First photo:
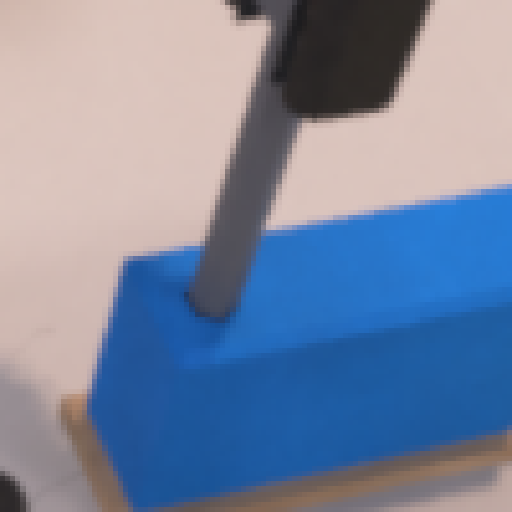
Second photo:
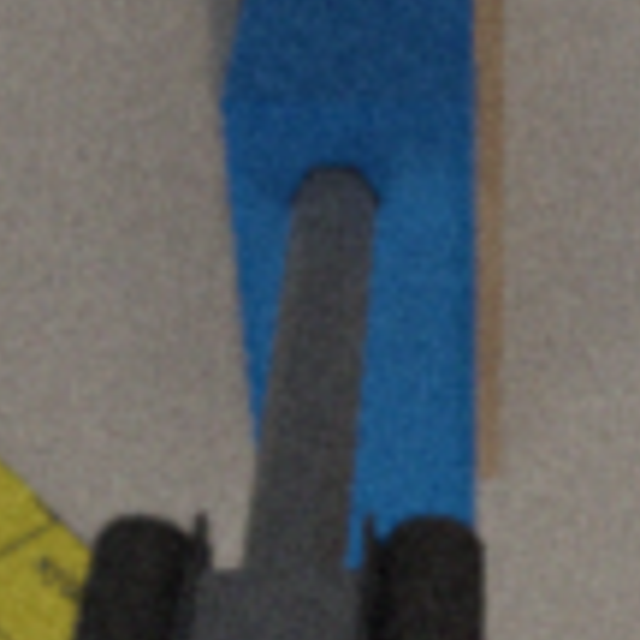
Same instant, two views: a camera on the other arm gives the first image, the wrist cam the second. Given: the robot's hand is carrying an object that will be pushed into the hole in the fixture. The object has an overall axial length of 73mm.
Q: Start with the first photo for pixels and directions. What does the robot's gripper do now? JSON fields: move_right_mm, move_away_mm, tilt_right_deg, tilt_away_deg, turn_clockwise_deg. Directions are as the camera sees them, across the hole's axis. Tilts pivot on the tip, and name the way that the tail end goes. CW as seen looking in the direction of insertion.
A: {"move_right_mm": -0.1, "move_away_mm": 0.0, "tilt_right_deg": 0, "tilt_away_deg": 0, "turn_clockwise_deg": 0}

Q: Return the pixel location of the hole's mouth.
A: (211, 300)

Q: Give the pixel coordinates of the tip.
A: (213, 300)

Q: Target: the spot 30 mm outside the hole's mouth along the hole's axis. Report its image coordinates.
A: (260, 147)

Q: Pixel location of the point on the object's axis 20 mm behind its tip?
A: (245, 200)

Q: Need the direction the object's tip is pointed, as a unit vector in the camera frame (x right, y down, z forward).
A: [-0.07, 0.57, 0.82]

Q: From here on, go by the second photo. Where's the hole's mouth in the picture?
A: (336, 201)

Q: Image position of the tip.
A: (335, 204)

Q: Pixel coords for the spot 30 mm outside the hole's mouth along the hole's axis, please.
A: (310, 416)

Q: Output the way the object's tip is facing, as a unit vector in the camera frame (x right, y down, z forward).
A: [0.00, -0.65, 0.76]

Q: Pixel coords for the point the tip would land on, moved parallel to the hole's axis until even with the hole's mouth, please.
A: (335, 203)

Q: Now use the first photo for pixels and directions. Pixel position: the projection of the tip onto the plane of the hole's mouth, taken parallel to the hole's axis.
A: (212, 300)
